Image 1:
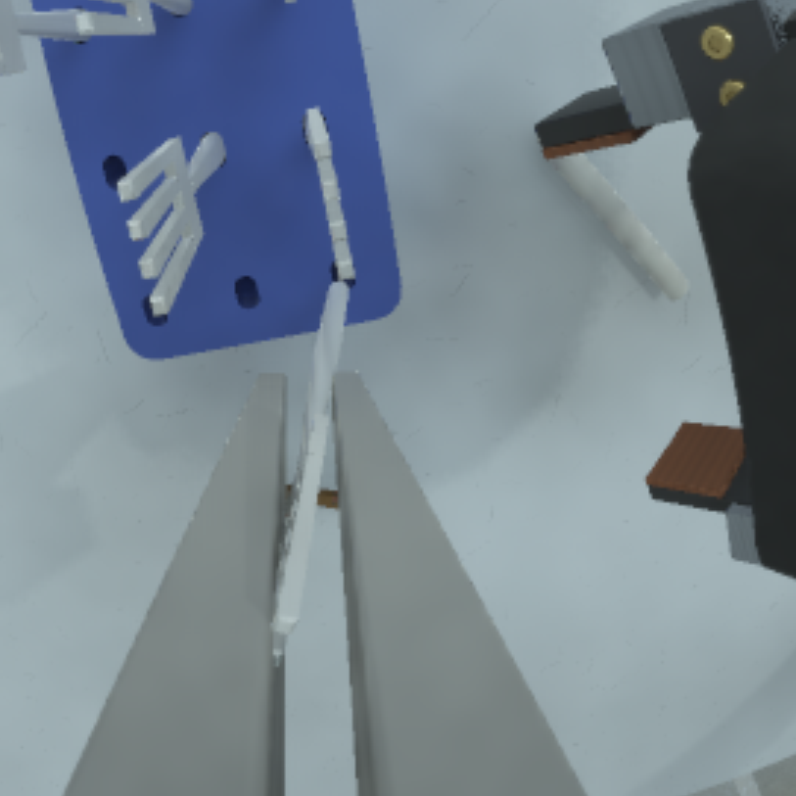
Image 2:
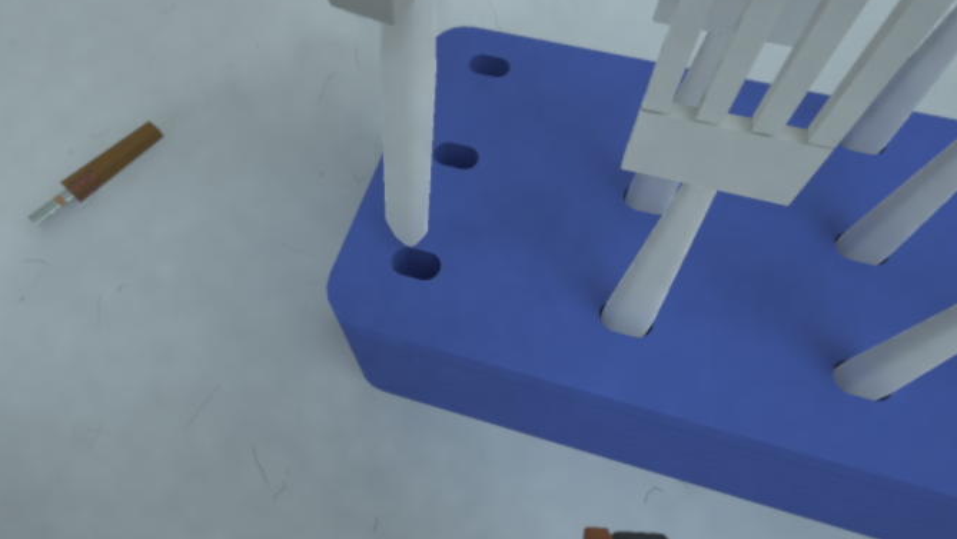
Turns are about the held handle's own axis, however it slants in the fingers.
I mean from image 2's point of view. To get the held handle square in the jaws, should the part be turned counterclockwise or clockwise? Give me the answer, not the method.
counterclockwise
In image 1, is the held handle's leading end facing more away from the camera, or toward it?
away
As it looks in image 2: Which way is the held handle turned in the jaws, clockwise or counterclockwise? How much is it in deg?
clockwise, 17°
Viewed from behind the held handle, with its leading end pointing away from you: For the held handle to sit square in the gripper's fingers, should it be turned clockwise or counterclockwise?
counterclockwise
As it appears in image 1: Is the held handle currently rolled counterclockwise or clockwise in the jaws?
clockwise
